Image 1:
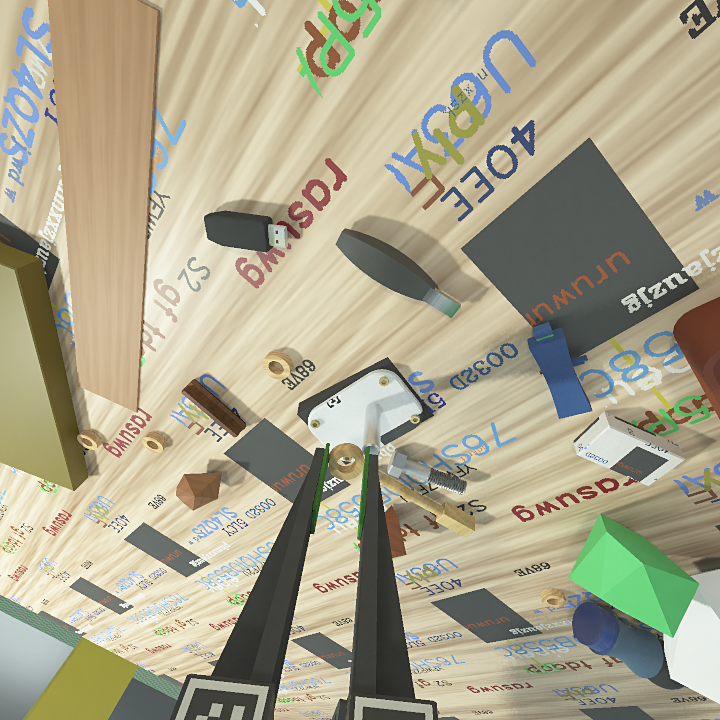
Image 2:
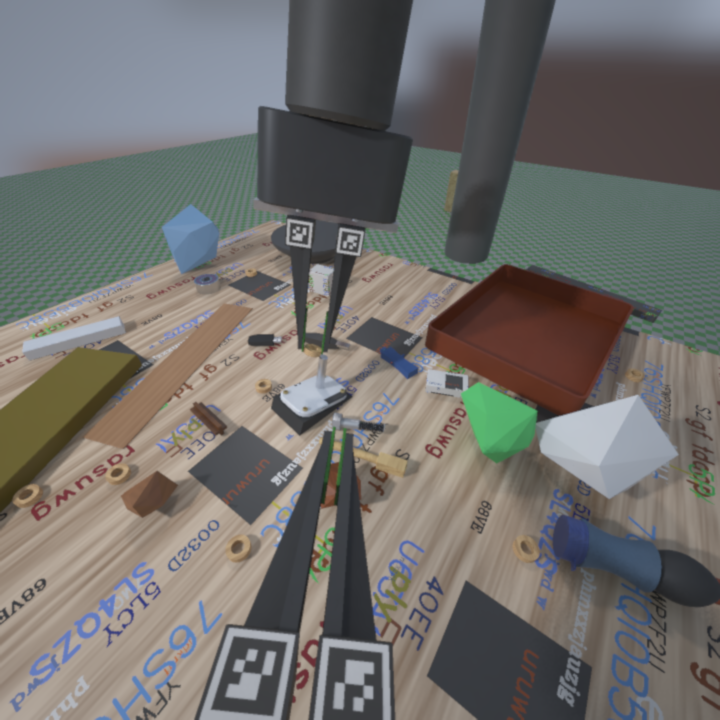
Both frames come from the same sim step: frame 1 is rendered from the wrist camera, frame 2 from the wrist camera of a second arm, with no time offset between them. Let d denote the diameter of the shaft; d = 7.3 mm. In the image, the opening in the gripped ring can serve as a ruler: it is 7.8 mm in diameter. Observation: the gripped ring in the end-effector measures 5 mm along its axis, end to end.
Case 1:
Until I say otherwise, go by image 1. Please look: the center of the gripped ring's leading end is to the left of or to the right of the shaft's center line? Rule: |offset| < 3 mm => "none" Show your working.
Leading end at (345, 457), shaft at (370, 451)
Gap along the axis ≈ 3.0 mm
Pushed straight on, it lands at (346, 452)
Its miss has a component of 24.0 px to the left
Scale that way ≈ 2.51 px/mm
Offset = 24.0 / 2.51 = 9.6 mm
Answer: Left

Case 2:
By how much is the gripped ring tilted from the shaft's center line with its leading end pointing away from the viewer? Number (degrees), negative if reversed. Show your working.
Leading end at (345, 457)
10 mm back along its center line: (347, 473)
If it were straight, that would be at (343, 475)
The difference has a component of 2.5 px toward the viewer
At about 2.05 px/mm, that's 2.5 / 2.05 = 1.2 mm
Its tail end leans asin(1.2 / 10) = 7° that way, so its leading end points away from the viewer
Answer: 7

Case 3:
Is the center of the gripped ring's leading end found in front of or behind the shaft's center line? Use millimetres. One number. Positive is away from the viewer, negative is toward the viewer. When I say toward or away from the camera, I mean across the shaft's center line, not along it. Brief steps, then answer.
Image 1: leading end at (345, 457), shaft at (370, 451)
Image 2: leading end at (311, 353), shaft at (323, 356)
Let g be the gap along the axis, d the offset away from image 1's camera, and s the offset to the right in image 1
s ≈ -9.6 mm
In image 1 it looks 3.0 mm out along the axis: 0.64 g + 0.77 d + 0.04 s = 3.0
In image 2 it looks 1.3 mm out along the axis: 0.84 g - 0.54 d + 0.03 s = 1.3
Solving: g = 3.1 mm, d = 1.8 mm
Answer: 1.8

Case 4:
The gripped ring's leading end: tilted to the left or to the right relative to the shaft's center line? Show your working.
Leading end at (345, 457)
10 mm back along its center line: (347, 473)
If it were straight, that would be at (343, 475)
The difference has a component of 3.9 px to the right
At about 2.7 px/mm, that's 3.9 / 2.7 = 1.4 mm
Its tail end leans asin(1.4 / 10) = 8° that way, so its leading end points to the left
Answer: Left
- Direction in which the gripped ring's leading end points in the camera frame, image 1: [-0.12, -0.36, 0.92]
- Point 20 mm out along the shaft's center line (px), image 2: (326, 334)
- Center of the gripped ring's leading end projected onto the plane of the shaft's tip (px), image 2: (311, 356)

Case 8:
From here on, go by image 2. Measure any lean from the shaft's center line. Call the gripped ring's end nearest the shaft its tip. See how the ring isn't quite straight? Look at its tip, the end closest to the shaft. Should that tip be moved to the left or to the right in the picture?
Right

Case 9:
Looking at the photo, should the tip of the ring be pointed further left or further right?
It should be pointed further right.

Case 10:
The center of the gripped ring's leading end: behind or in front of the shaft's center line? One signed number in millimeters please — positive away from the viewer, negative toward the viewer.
-2.1

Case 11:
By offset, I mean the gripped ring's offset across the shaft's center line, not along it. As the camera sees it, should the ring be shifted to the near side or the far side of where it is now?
the far side
